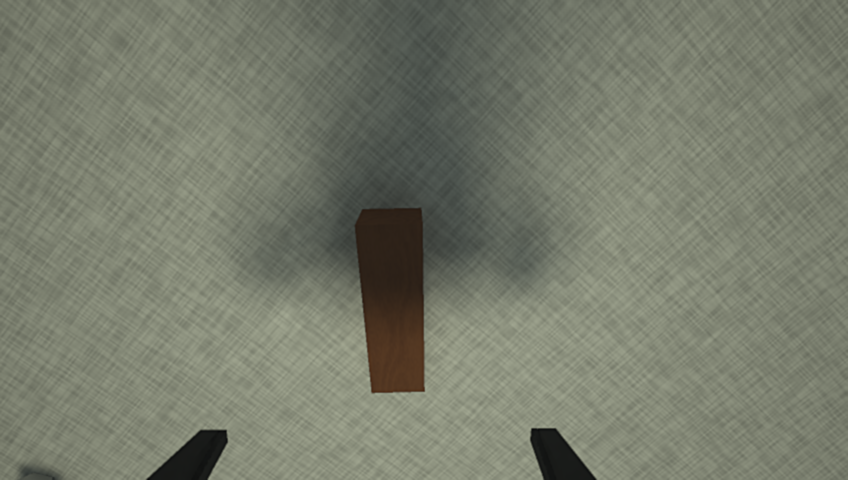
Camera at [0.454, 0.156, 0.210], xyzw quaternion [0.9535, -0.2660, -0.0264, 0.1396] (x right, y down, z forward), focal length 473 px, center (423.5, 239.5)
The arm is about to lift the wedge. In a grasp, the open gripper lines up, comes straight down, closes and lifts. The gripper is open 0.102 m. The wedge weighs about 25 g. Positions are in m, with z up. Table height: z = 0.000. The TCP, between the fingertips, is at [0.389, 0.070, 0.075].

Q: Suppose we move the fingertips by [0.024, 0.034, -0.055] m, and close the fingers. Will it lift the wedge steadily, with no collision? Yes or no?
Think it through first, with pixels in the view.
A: Open fingertips: [271, 264] and [511, 265]
Their height above the table: 0.020 m
Way in: clear.
The fingers overlap it by 0.005 m from their tips.
Width at the pads: 0.026 m
Once gripped, the pads press on it head-on.
Weight: about 25 g
Center of mass: [393, 287], 0.014 m horizontally from the middle of where it's gripped
The pads can hold that.
Answer: Yes

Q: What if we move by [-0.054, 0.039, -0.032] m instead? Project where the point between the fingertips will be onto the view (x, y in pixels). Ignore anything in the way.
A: [217, 369]

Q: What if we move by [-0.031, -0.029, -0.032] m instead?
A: [361, 465]

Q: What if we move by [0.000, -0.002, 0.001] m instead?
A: [383, 440]

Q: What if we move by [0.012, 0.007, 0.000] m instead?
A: [399, 403]

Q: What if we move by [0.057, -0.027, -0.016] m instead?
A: [552, 390]

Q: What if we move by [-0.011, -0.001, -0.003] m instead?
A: [354, 444]

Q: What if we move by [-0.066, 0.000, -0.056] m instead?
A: [269, 417]
